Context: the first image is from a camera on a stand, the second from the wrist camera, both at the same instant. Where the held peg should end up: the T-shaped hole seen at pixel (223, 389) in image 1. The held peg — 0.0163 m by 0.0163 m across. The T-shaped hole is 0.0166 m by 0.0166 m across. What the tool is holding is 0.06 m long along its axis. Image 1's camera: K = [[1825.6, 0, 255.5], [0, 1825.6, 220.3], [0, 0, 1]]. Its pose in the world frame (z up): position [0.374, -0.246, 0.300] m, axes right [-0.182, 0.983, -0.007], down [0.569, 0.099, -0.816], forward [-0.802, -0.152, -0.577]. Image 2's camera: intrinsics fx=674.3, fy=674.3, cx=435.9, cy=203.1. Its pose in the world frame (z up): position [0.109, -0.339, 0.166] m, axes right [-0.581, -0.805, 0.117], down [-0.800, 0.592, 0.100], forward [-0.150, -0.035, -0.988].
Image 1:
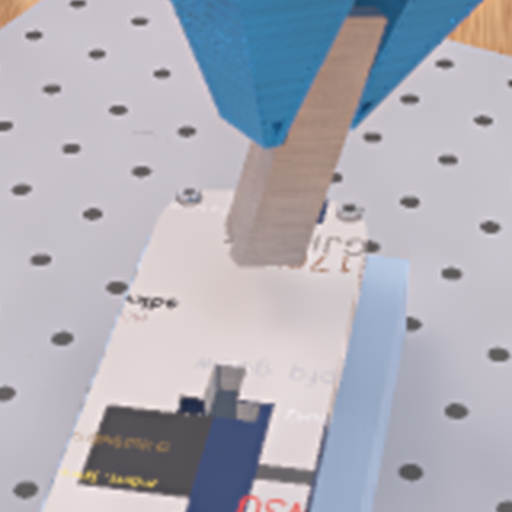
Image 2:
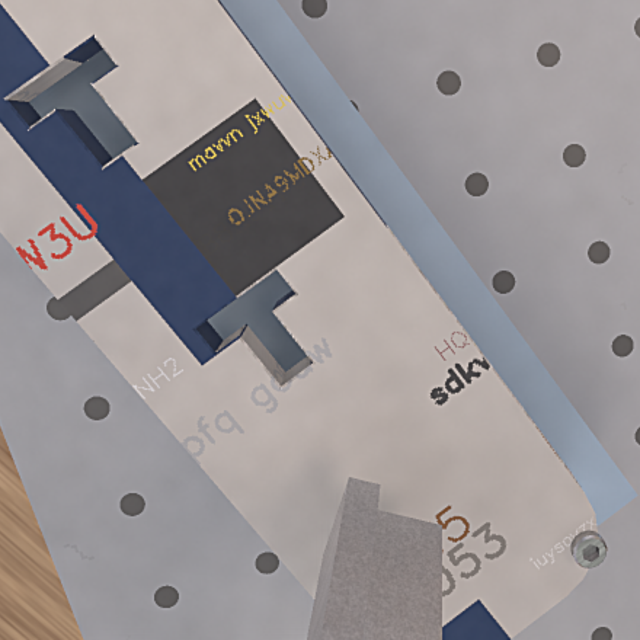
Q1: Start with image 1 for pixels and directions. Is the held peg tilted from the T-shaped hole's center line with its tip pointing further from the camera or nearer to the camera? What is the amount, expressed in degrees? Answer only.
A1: Nearer, 6°

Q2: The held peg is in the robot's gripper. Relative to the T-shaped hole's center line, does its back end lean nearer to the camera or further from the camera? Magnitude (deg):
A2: Further, 6°

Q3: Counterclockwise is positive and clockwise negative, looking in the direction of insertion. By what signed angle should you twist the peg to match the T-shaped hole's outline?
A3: -38°

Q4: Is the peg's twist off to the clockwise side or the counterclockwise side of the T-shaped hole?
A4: counterclockwise

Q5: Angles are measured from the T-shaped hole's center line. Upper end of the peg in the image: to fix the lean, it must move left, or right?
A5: left

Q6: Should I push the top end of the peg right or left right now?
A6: Left

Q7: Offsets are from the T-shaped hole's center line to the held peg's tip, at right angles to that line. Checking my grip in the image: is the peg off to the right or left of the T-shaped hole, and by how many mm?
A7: Right, 6.9 mm

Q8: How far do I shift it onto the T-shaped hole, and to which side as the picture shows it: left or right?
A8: 6.9 mm to the left

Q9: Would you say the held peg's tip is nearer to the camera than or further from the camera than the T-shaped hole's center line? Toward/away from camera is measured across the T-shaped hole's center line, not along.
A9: Further
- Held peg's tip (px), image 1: (253, 245)
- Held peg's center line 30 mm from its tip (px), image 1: (292, 126)
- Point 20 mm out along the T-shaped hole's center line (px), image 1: (221, 313)
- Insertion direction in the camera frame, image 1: [0.01, 0.82, 0.58]
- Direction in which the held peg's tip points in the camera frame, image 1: [-0.27, 0.84, 0.47]
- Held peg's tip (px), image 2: (386, 528)
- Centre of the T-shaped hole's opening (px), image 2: (266, 337)
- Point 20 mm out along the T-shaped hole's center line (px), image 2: (248, 380)
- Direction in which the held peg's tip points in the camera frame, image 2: [0.01, -0.37, 0.93]
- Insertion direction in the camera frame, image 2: [-0.12, -0.10, 0.99]
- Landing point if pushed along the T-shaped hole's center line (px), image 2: (383, 484)
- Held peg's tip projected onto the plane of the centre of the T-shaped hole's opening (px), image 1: (254, 293)

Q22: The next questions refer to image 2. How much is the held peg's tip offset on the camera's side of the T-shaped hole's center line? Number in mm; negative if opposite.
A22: -24.8

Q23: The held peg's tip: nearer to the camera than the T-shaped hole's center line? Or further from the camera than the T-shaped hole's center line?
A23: Further
